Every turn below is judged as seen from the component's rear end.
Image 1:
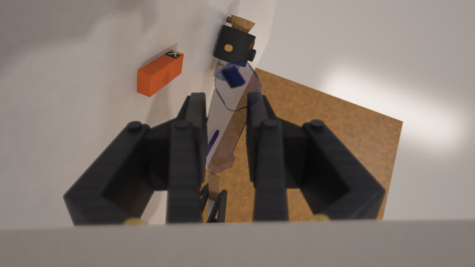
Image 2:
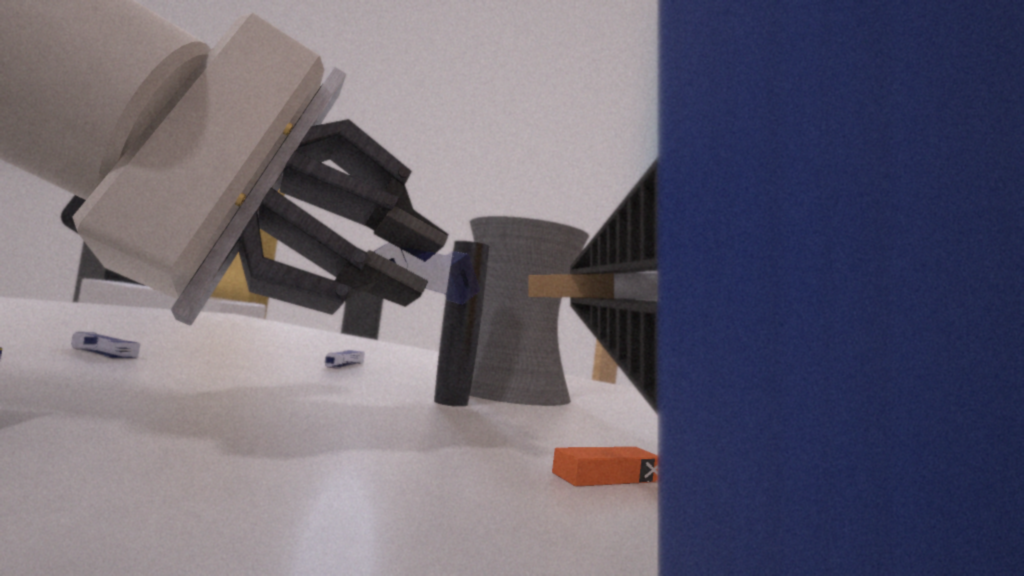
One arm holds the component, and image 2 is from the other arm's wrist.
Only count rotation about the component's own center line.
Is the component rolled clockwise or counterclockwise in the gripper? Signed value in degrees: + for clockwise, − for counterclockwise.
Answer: -27

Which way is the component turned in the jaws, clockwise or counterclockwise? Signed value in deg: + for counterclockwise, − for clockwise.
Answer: 27
